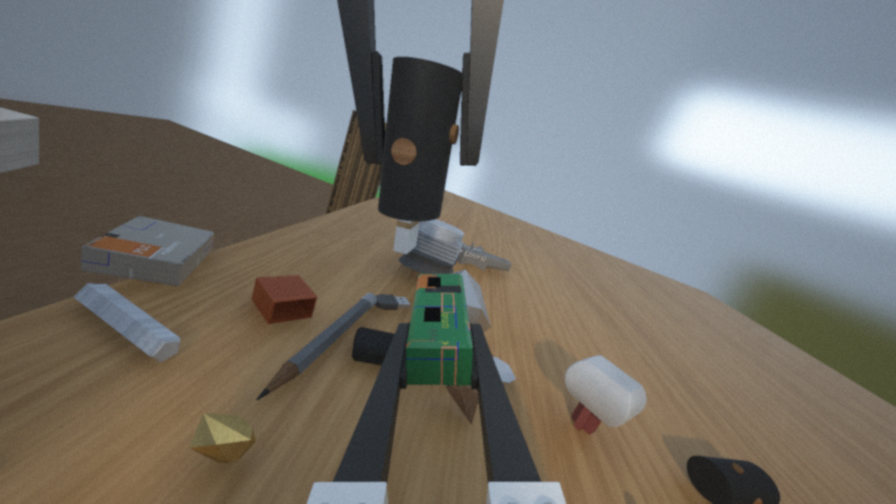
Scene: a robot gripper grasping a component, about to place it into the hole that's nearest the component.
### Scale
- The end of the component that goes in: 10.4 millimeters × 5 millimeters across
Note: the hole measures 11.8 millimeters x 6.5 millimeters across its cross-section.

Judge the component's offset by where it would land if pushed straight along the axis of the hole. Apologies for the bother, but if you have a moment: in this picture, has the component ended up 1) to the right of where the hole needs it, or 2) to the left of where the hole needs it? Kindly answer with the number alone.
2
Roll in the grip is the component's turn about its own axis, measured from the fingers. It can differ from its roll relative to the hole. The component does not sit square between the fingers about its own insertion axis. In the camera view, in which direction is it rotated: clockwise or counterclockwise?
Clockwise
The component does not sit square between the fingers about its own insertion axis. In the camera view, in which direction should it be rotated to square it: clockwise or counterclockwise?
Counterclockwise
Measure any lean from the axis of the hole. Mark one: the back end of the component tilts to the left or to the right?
right
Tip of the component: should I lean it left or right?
Right.
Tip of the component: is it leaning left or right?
Left.
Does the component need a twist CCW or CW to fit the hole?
It needs a 15° twist CCW.
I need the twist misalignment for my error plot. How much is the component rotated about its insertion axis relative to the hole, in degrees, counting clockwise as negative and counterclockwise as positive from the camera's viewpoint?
-15°
